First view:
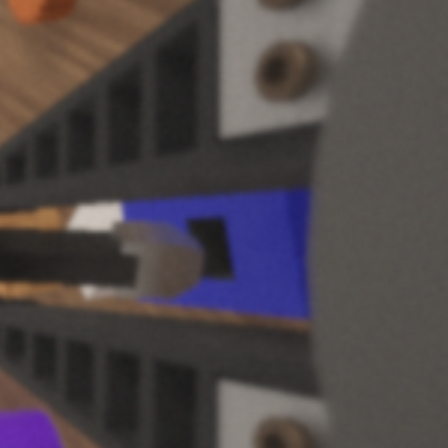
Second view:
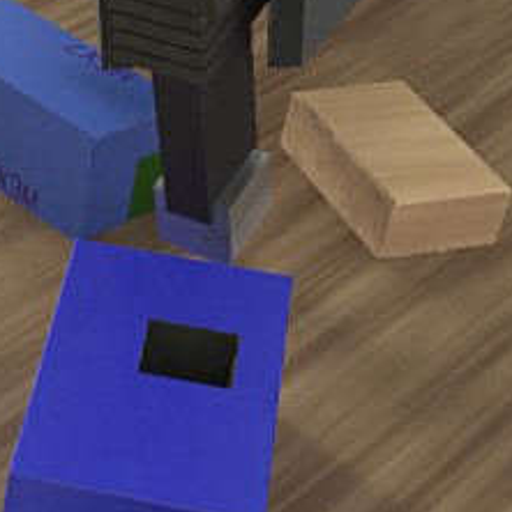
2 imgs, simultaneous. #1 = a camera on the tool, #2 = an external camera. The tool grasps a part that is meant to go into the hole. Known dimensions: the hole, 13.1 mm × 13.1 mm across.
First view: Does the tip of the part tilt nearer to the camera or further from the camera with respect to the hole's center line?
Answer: nearer
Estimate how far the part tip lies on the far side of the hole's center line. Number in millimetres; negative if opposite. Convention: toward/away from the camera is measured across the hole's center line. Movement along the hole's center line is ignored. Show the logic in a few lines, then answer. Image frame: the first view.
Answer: The first view: tip at [197, 261], hole at [209, 248]
The second view: tip at [217, 242], hole at [189, 353]
Let g be the gap along the axis, d the offset away from the first view's camera, and s the offset downward in the first view
s ≈ 2.1 mm
In the first view it looks 2.6 mm out along the axis: 0.84 g + 0.54 d = 2.6
In the second view it looks 16.4 mm out along the axis: 0.8 g - 0.59 d + 0.08 s = 16.4
Solving: g = 11.1 mm, d = -12.5 mm
Answer: -12.5
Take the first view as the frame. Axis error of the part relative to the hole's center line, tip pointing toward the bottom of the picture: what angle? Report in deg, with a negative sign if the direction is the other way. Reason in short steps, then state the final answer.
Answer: Tip at [197, 261]
30 mm back along its center line: [35, 255]
If it were straight, that would be at [49, 287]
The difference has a component of 34.9 px toward the top of the picture
At about 5.13 px/mm, that's 34.9 / 5.13 = 6.8 mm
Its tail end leans asin(6.8 / 30) = 13° that way, so its tip points toward the bottom of the picture
Answer: 13
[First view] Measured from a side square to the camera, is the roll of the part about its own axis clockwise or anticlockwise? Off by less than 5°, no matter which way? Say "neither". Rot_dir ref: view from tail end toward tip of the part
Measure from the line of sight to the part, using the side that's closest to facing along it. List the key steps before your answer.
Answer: Across its tip, its midline runs from [194, 276] to [199, 245]
Square to the camera, that would run from [196, 278] to [197, 244]
So it's rolled about 23° clockwise
Answer: clockwise
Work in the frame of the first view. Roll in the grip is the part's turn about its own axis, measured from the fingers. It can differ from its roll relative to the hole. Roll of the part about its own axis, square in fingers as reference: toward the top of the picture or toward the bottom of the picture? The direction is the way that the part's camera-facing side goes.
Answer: down
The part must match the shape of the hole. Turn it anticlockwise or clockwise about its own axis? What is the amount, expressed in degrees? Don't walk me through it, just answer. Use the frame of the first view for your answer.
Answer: anticlockwise, 22°
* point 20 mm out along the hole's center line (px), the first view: [119, 264]
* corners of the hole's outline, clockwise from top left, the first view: [185, 219], [224, 216], [235, 280], [196, 278]
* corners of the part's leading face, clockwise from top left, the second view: [207, 219], [249, 233], [226, 265], [185, 251]
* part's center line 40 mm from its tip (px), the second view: [200, 33]
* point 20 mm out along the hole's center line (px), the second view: [215, 237]
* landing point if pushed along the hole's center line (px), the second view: [203, 304]
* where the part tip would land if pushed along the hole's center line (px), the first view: [250, 251]
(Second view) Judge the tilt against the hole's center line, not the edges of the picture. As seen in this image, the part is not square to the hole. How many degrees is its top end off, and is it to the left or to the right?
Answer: 11 degrees, to the left
